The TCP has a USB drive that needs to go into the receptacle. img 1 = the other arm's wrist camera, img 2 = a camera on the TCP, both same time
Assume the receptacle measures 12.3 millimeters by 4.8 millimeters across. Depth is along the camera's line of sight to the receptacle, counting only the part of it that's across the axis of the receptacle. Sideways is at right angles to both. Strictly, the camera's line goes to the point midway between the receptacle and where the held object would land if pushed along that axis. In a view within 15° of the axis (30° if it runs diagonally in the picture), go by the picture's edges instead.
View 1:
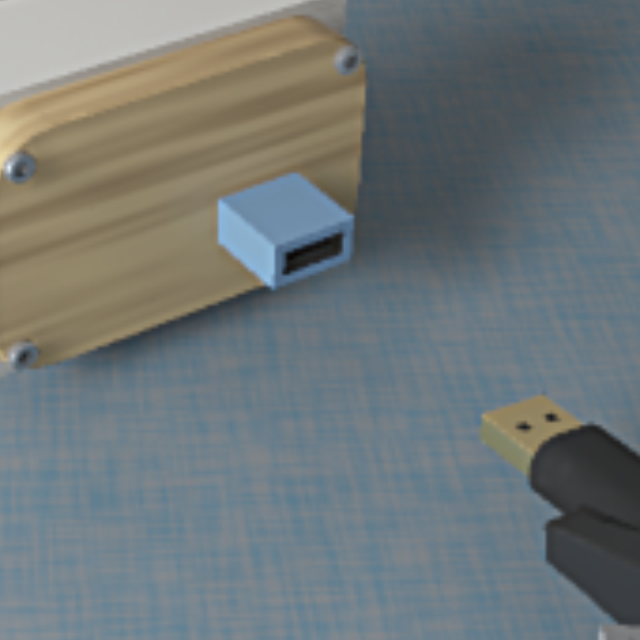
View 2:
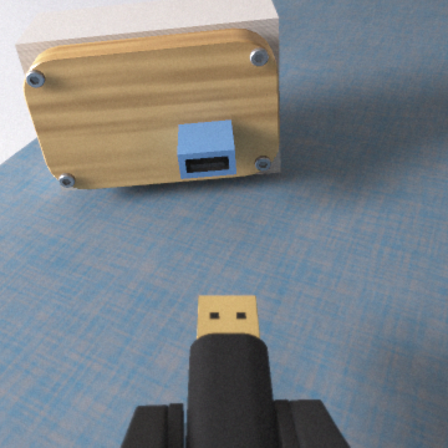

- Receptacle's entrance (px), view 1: [313, 253]
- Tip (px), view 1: [510, 416]
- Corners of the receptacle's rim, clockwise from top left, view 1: [284, 252], [344, 230], [342, 253], [282, 276]
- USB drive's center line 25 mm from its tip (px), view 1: [627, 504]
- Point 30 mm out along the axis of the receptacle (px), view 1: [429, 350]
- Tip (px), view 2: [227, 302]
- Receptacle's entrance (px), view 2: [207, 164]
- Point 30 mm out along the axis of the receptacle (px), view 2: [210, 239]
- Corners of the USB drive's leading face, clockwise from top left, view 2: [198, 294], [256, 294], [255, 309], [198, 309]
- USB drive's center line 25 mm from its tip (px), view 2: [230, 415]
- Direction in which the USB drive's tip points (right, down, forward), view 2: [0.02, -0.49, 0.87]
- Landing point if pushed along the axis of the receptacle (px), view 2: [217, 172]
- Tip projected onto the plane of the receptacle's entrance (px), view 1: [326, 262]
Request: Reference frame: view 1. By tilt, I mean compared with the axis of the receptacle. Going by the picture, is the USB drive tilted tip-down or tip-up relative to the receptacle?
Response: tip-down
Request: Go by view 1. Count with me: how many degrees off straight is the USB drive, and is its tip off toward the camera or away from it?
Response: 5 degrees, away from the camera.
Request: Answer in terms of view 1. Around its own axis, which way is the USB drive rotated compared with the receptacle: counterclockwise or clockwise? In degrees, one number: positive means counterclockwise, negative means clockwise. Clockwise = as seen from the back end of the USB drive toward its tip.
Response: -4
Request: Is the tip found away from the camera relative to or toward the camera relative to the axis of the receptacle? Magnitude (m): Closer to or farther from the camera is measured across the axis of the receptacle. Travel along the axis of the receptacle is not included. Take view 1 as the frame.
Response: Away, 0.0040 m
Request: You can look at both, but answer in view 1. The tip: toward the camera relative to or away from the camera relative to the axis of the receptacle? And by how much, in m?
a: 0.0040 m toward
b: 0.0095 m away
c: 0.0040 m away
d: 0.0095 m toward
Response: c
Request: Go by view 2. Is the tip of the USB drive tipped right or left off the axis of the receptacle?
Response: Right
